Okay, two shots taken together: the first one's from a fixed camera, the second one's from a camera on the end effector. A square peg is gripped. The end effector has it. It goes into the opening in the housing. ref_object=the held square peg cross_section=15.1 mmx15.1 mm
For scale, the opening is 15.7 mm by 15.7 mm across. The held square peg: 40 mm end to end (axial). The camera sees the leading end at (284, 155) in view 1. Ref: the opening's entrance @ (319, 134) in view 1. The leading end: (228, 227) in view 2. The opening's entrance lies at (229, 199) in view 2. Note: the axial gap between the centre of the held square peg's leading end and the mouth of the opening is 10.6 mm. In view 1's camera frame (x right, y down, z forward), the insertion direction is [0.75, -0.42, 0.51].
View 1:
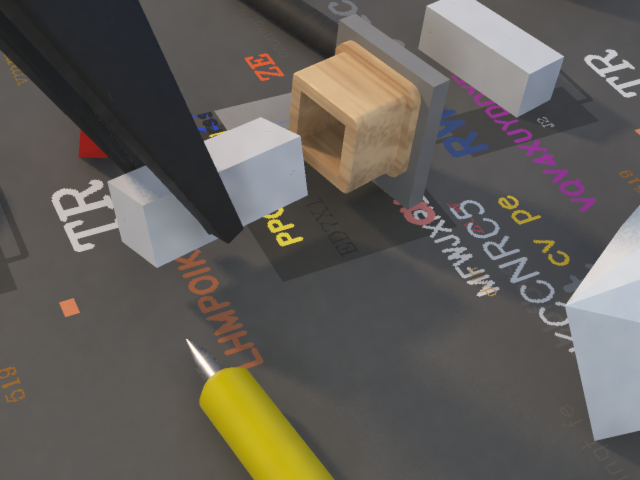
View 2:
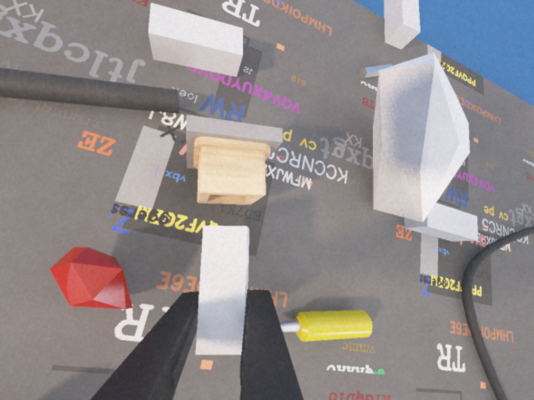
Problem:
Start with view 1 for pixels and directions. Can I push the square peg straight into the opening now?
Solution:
No. Turn the square peg 17.0° clockwise, as seen from its back end. Shift the square peg 1 mm toward the top of the picture and 1 mm nearer to the camera. Then push it straight in.
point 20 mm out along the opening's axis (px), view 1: (252, 166)
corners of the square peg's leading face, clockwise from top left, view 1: (260, 117), (300, 135), (307, 195), (269, 174)
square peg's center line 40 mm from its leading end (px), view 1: (133, 223)
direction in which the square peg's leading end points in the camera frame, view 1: [0.77, -0.40, 0.49]
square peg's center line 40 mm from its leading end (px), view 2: (223, 343)
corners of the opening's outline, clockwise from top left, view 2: (210, 194), (254, 196), (244, 203), (206, 202)
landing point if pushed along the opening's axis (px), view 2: (228, 200)
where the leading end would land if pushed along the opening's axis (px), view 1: (318, 139)

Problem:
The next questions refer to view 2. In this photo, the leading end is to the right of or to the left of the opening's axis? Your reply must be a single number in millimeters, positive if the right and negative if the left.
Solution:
0
